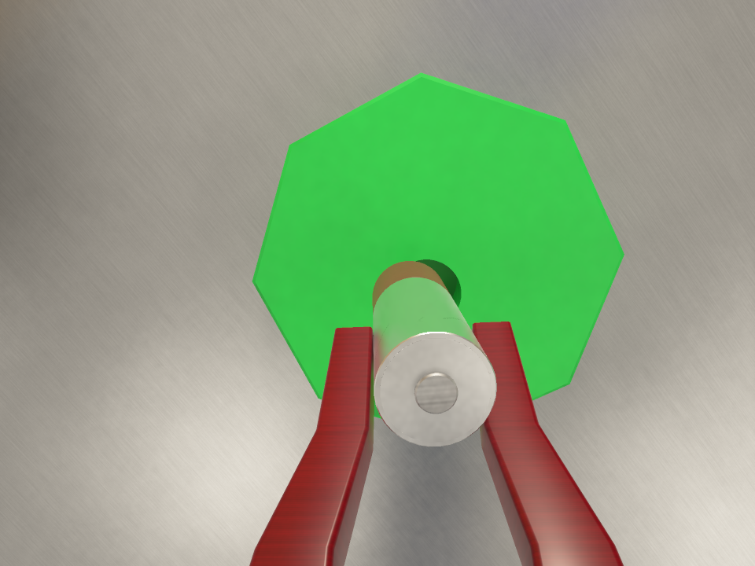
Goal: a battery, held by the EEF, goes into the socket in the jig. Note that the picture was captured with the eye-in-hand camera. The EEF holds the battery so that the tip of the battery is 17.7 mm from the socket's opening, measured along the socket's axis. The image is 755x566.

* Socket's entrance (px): (426,294)
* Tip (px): (408,296)
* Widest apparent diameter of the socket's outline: 70 px
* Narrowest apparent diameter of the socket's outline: 68 px
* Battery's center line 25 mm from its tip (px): (415,320)
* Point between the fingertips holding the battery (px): (422,339)
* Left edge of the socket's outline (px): (391,293)
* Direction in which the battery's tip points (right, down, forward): [-0.02, -0.22, 0.98]
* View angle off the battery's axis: 13.8°
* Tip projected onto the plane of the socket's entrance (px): (409,284)
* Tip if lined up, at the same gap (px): (427,307)
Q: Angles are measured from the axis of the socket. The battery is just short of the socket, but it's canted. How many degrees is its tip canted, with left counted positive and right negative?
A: +4.4°
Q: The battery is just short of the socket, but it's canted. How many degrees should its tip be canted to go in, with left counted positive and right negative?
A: -4.4°
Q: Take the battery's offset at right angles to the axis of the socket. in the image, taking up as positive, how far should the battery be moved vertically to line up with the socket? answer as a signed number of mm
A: -3 mm
